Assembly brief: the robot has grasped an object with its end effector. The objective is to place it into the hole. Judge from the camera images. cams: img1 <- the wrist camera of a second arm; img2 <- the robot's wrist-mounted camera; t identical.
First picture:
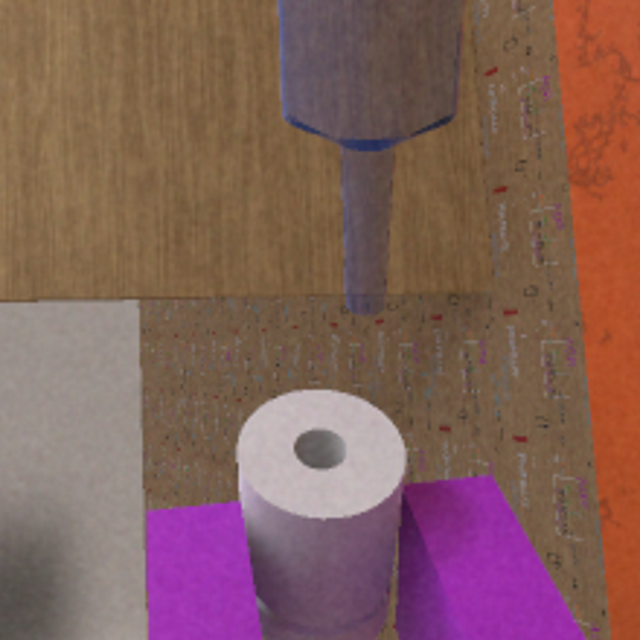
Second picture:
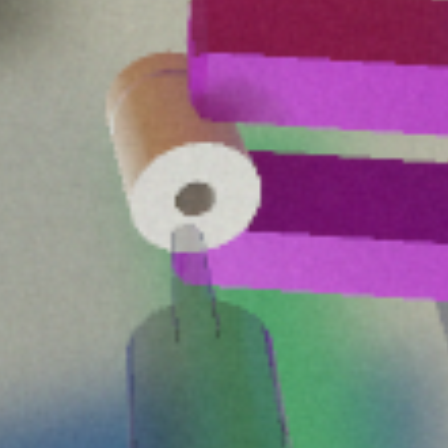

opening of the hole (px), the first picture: (320, 448)
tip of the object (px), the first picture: (365, 305)
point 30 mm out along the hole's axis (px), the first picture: (328, 196)
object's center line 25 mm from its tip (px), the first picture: (369, 49)
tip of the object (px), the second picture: (187, 237)
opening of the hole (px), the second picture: (195, 199)
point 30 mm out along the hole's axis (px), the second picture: (250, 358)
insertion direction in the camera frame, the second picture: [-0.11, -0.54, 0.83]
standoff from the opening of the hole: 14.6 mm
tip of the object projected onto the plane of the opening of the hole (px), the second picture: (165, 168)
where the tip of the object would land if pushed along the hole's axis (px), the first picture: (358, 412)
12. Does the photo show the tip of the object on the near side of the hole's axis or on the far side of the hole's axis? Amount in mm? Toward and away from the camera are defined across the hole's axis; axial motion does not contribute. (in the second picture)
near side, 6.1 mm
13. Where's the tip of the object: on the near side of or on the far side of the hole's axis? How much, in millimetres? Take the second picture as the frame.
near side, 6.1 mm
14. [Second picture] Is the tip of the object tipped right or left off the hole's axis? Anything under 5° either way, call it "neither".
right
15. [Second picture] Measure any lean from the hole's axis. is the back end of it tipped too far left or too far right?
left
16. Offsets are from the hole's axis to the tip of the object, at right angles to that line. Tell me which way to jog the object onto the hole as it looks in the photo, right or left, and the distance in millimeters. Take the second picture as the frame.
Right, 2.4 millimeters
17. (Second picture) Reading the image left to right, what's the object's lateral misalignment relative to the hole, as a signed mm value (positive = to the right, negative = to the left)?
-2.4 mm
